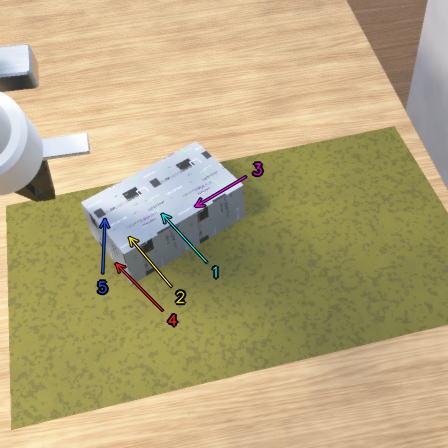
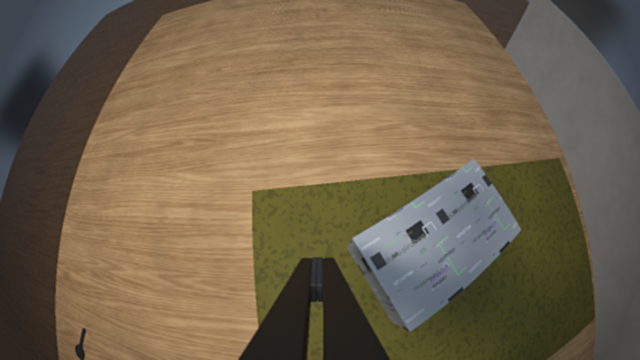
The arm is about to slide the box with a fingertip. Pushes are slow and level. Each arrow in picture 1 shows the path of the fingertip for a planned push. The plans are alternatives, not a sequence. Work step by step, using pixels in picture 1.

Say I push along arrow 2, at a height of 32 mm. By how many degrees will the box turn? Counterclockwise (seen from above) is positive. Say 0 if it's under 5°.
Center of mass: (165, 209)
Path: (171, 286) to (129, 237)
Looking along the push, its line passes 48 mm left of the center of mass.
Pushing on the left turns it clockwise.
Answer: -17

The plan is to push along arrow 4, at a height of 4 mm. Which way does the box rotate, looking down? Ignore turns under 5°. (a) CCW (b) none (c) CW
Center of mass: (165, 209)
Path: (162, 310) to (116, 264)
Looking along the push, its line passes 68 mm left of the center of mass.
Pushing on the left turns it clockwise.
Answer: c
